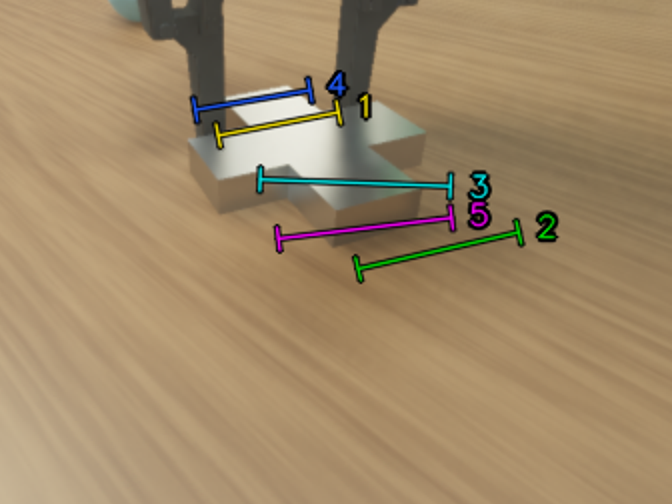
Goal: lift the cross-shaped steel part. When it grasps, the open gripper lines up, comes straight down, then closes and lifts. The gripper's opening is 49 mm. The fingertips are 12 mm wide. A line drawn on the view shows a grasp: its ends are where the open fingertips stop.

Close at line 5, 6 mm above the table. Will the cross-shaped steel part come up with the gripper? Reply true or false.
false
